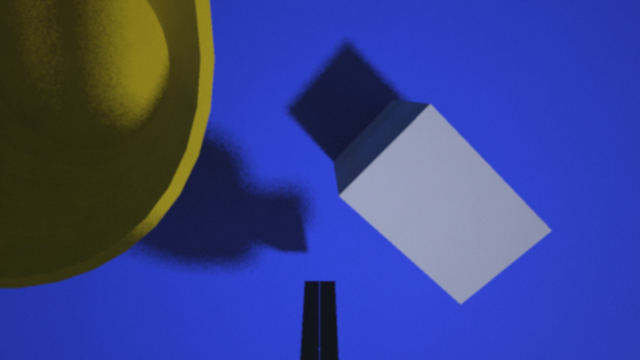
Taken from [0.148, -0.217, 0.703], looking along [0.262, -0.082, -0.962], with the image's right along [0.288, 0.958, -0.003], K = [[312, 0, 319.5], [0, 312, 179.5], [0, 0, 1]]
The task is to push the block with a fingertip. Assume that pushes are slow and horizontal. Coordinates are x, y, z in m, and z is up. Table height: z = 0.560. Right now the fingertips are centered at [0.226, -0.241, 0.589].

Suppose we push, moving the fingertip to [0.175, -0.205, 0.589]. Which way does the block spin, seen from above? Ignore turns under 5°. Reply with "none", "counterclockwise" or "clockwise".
clockwise
